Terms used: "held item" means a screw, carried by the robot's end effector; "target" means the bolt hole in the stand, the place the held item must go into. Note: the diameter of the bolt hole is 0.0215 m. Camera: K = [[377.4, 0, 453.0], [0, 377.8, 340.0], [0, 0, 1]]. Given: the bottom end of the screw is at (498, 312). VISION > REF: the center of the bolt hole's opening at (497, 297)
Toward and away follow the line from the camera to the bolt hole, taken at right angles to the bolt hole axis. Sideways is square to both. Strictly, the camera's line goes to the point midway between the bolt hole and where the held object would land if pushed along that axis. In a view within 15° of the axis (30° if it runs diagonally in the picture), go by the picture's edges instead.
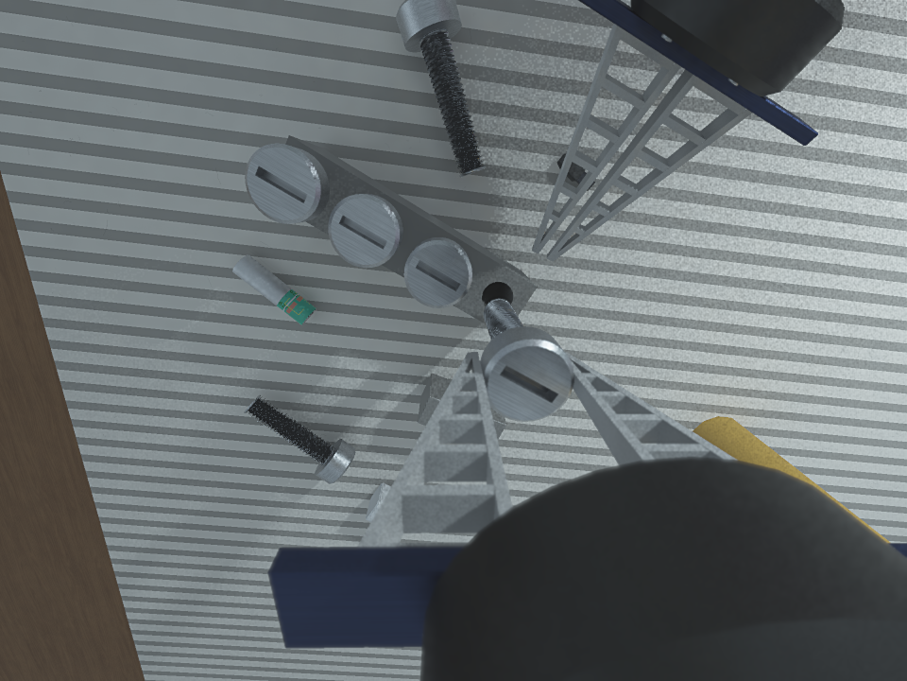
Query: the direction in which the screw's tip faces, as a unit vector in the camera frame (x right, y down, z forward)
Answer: [-0.02, -0.36, 0.93]
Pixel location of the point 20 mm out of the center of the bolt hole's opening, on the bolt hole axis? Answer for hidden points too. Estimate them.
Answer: (501, 305)
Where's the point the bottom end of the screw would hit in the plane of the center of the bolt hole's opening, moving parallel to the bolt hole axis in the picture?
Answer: (495, 307)
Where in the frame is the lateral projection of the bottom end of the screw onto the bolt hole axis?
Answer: (500, 302)
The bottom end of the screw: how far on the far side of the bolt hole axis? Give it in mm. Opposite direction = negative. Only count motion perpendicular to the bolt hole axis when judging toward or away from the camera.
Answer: 6.1
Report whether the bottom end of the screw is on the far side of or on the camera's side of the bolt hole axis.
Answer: far side
